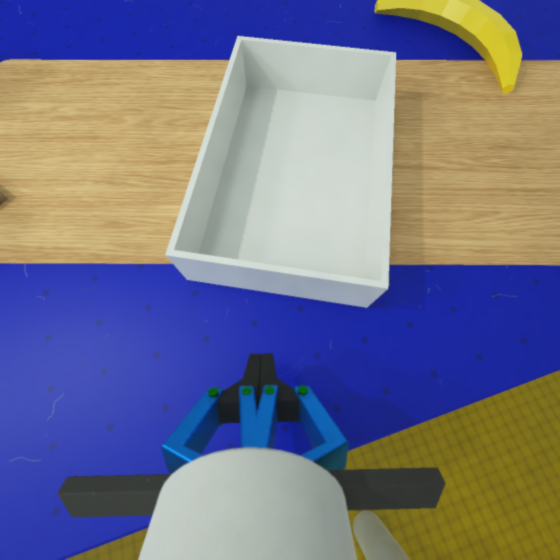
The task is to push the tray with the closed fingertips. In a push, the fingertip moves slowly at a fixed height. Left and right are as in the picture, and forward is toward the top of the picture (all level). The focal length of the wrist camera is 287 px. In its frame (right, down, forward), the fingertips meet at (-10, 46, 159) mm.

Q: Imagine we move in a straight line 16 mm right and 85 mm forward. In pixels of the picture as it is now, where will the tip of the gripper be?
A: (289, 229)

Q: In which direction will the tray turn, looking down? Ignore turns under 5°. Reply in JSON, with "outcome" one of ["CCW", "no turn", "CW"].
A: {"outcome": "no turn"}

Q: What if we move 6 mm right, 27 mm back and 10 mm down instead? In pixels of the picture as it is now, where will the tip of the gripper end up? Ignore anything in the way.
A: (273, 416)

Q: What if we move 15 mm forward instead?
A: (262, 335)

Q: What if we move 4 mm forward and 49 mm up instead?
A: (254, 343)
